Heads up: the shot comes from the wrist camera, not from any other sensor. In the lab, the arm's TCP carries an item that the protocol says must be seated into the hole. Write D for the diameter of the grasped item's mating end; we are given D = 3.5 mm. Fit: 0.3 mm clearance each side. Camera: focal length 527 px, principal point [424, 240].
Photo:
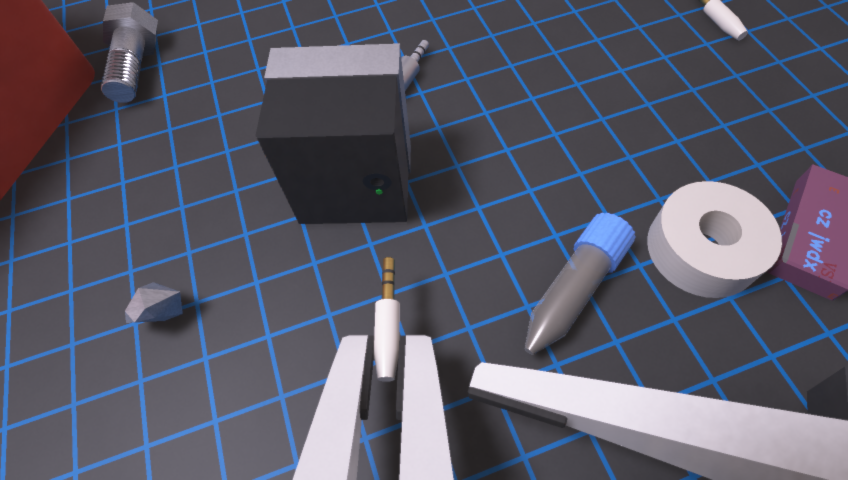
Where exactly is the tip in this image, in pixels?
[388, 258]
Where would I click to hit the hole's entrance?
[377, 182]
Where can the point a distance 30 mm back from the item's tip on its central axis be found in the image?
[386, 361]
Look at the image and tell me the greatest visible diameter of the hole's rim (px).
14 px
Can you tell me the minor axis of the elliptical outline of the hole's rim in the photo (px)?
8 px
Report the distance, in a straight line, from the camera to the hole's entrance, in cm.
15.9 cm
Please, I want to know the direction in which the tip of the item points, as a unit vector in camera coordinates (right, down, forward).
[-0.01, -0.86, 0.51]
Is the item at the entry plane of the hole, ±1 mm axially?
no
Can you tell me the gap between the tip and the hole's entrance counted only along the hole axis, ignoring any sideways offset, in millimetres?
23 mm
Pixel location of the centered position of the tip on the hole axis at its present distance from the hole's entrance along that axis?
[373, 251]
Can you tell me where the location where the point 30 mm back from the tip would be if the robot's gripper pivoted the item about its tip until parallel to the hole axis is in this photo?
[384, 362]
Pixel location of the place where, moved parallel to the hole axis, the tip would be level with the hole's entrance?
[391, 191]
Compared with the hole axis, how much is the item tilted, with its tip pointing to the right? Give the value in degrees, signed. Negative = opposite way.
-1
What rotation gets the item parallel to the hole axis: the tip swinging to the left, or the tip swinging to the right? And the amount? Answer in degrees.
right, 1°
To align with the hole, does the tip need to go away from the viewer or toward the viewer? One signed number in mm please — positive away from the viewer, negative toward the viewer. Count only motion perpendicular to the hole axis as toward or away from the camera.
-4
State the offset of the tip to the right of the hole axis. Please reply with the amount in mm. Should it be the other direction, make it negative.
5
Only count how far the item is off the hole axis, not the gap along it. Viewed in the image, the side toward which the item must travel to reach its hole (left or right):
Left
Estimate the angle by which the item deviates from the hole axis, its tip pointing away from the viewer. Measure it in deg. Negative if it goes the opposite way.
2
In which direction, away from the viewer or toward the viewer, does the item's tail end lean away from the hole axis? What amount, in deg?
toward, 2°
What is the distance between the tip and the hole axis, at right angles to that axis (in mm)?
6 mm
